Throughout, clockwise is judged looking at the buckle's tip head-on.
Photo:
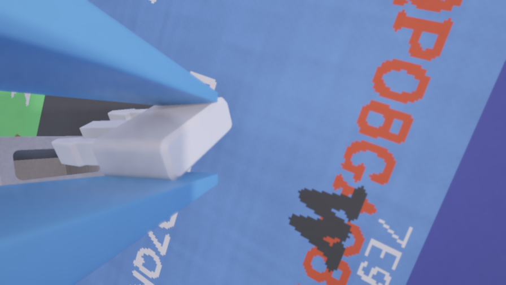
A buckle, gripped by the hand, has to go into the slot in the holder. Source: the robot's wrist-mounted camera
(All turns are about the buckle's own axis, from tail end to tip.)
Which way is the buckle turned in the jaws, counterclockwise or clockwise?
clockwise
